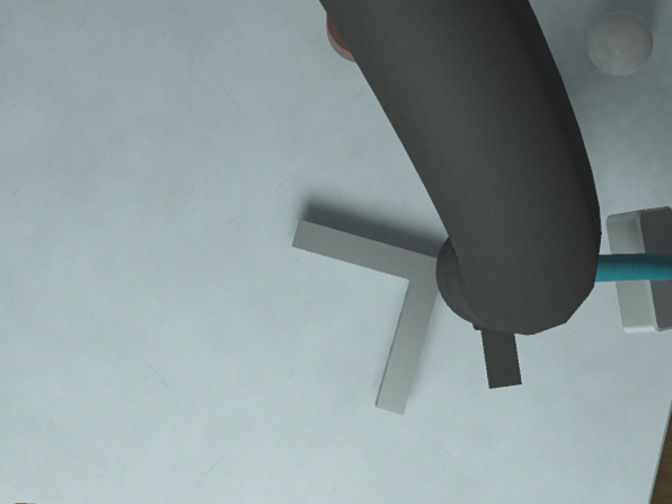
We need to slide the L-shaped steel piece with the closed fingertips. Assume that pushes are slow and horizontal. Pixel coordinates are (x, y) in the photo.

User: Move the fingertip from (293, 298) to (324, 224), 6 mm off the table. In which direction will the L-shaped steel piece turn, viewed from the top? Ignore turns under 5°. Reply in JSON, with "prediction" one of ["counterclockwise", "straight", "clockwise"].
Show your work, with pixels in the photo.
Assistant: In the photo, it goes mostly up.
The center of mass is at (385, 296).
The push's line passes left of the center of mass.
Pushing up, left of the center of mass, turns it clockwise.
Answer: {"prediction": "clockwise"}
